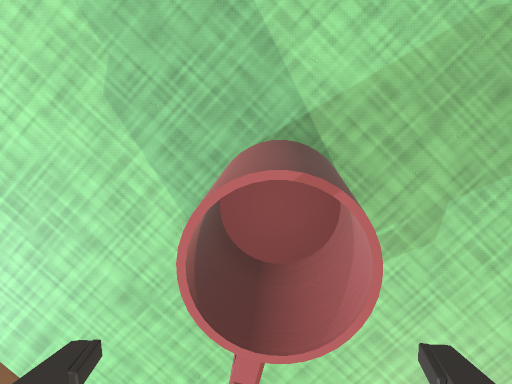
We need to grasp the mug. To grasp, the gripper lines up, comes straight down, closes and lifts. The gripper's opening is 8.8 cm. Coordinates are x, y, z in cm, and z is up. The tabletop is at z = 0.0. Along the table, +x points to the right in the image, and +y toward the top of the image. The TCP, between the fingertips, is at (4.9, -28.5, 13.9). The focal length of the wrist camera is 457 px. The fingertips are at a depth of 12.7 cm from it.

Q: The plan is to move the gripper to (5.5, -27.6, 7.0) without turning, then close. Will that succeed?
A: Yes.

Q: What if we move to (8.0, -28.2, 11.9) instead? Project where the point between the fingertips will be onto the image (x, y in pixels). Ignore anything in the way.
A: (356, 307)

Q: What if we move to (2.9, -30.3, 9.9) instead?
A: (207, 331)

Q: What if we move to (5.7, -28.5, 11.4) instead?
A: (284, 309)

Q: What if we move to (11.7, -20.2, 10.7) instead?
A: (488, 47)

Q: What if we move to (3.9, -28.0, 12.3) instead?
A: (225, 306)

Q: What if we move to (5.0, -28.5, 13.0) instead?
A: (262, 334)
